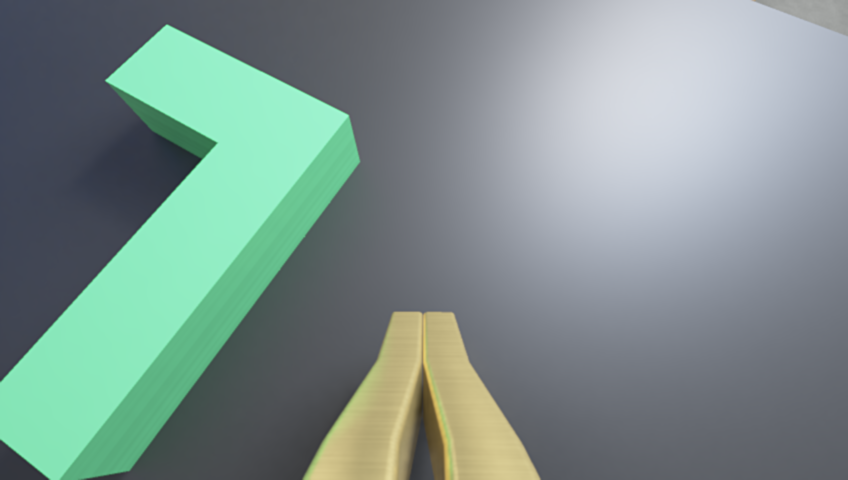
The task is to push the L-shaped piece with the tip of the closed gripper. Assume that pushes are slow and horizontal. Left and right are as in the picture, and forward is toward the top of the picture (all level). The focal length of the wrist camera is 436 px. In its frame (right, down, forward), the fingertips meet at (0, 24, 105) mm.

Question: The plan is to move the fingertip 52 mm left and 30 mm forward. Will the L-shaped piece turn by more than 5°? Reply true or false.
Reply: false

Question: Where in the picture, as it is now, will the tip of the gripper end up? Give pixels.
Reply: (226, 226)

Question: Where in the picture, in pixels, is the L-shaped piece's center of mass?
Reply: (208, 211)

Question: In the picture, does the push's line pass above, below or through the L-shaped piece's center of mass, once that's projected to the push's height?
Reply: Through it
